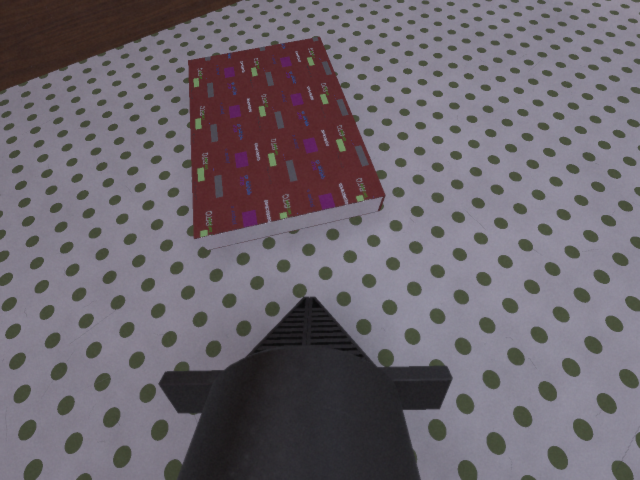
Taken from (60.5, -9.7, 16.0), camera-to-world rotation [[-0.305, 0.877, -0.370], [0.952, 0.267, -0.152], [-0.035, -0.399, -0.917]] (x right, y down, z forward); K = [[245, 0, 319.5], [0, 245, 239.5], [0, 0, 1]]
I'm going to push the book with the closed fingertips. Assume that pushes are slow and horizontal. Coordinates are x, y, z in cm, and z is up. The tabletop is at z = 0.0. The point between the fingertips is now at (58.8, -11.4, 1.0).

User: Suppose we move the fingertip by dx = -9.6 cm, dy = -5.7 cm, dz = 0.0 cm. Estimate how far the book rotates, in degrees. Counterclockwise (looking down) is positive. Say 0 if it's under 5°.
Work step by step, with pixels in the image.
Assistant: The push goes from (310, 306) to (280, 163).
In the image, it goes mostly up.
The center of mass is at (272, 126).
The push's line passes through the center of mass.
Pushing up, through the center of mass, slides it with almost no turn.
Answer: 0

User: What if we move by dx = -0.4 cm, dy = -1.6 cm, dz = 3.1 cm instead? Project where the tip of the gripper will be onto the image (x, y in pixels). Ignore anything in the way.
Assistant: (279, 279)
